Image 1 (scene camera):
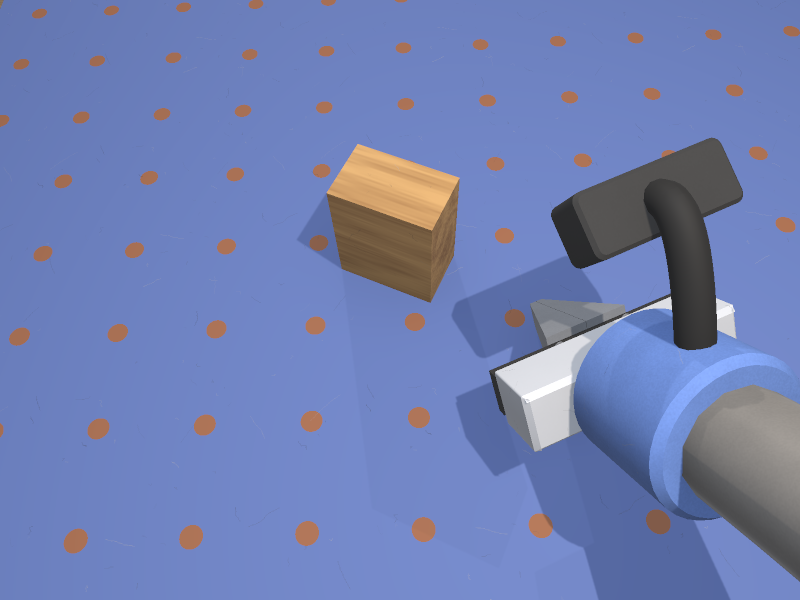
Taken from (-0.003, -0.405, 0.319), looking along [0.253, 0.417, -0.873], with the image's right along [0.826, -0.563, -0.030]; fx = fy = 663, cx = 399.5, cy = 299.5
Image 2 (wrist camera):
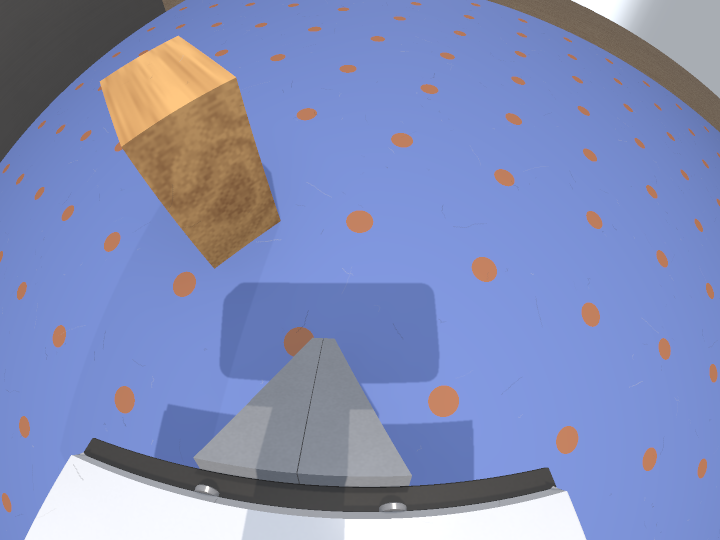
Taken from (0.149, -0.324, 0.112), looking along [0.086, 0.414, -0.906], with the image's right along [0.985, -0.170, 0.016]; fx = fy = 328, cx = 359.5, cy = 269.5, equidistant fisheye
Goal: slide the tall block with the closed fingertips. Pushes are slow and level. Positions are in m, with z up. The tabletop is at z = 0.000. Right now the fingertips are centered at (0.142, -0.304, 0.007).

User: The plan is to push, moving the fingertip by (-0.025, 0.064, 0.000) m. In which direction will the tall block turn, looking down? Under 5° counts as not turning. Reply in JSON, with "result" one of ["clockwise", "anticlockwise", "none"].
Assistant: {"result": "anticlockwise"}
